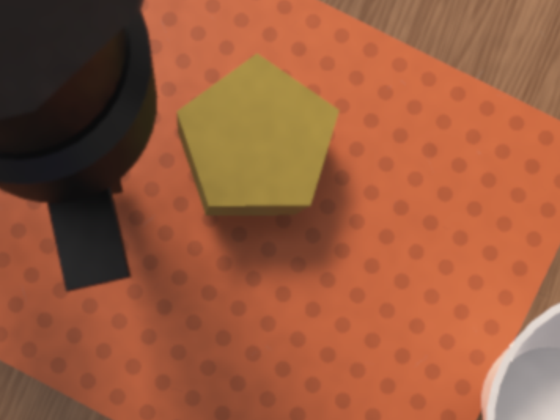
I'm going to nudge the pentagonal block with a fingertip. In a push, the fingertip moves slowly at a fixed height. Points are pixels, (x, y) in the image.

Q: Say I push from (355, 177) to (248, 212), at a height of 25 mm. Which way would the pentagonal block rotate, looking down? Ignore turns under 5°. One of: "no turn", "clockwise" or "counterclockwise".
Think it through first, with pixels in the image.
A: In the image, it goes mostly left.
The center of mass is at (253, 146). Projected to the push's height, it's at (256, 141).
The push's line passes below the center of mass.
Pushing left, below the center of mass, turns it clockwise.
Answer: clockwise
